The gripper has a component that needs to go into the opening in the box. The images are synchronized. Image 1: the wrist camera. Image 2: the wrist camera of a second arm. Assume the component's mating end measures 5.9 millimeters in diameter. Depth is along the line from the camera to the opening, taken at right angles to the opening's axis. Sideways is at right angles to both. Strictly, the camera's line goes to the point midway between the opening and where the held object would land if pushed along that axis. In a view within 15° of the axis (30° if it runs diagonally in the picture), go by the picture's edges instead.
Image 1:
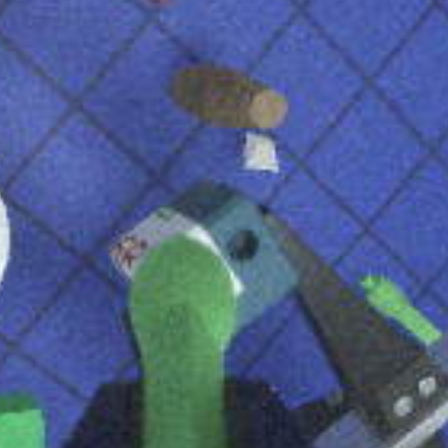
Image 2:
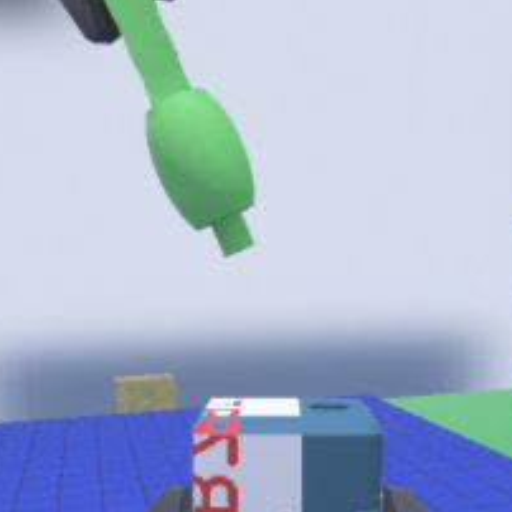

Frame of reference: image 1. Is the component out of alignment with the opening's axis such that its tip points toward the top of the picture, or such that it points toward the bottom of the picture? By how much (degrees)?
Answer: Up, 22°

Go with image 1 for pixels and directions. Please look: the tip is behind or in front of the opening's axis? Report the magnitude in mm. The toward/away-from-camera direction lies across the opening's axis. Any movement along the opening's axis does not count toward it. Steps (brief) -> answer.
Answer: Image 1: tip at (180, 249), opening at (243, 245)
Image 2: tip at (240, 251), opening at (328, 406)
Let g be the gap along the axis, d the offset away from image 1's camera, and s the offset downward in image 1
s ≈ 6.2 mm
In image 1 it looks -8.7 mm out along the axis: 0.46 g + 0.89 d - 0.03 s = -8.7
In image 2 it looks 27.1 mm out along the axis: 0.98 g - 0.16 d - 0.09 s = 27.1
Solving: g = 24.6 mm, d = -22.3 mm
So: In front, 22.3 mm

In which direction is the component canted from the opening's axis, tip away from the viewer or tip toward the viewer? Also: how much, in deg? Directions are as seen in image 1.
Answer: Away, 9°
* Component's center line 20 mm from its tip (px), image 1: (183, 312)
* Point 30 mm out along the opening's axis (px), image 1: (316, 284)
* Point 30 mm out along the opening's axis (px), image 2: (330, 213)
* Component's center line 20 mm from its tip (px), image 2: (192, 143)
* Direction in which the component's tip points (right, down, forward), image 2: [0.40, 0.90, 0.17]
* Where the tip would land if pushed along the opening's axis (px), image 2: (241, 388)
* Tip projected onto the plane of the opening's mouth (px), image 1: (135, 220)
